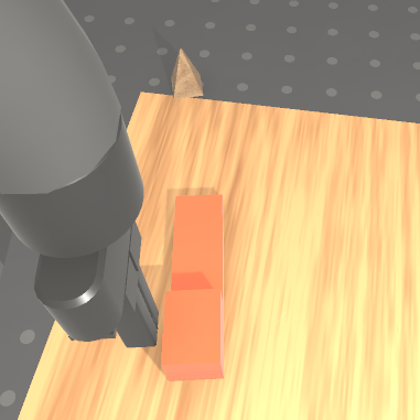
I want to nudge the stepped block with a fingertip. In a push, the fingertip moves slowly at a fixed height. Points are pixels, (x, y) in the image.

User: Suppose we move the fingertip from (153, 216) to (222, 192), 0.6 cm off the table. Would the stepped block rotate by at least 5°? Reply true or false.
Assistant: true
